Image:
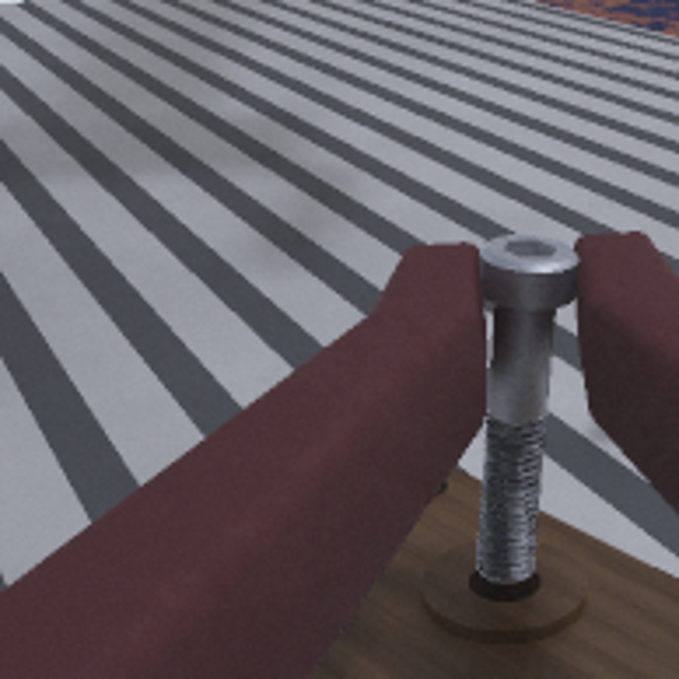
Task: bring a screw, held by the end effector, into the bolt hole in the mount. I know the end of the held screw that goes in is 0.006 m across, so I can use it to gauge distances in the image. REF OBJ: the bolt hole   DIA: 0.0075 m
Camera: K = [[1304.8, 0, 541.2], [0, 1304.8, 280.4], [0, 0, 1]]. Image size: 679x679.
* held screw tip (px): (504, 569)
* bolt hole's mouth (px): (504, 581)
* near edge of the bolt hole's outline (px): (504, 602)
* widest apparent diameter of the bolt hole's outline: 73 px
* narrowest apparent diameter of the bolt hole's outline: 41 px
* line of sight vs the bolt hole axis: 57°
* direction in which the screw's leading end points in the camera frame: [-0.08, 0.93, 0.35]
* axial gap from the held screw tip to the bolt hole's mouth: 1.4 mm
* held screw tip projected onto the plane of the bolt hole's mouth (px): (504, 581)
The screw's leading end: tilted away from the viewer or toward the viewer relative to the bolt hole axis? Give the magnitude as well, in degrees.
1° away
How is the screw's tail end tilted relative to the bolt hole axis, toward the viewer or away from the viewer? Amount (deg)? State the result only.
1° toward
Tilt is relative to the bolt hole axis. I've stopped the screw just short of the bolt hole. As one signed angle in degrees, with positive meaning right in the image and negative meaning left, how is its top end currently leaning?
4°
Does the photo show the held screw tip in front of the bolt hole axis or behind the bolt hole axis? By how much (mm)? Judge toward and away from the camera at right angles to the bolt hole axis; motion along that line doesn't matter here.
0.0 mm
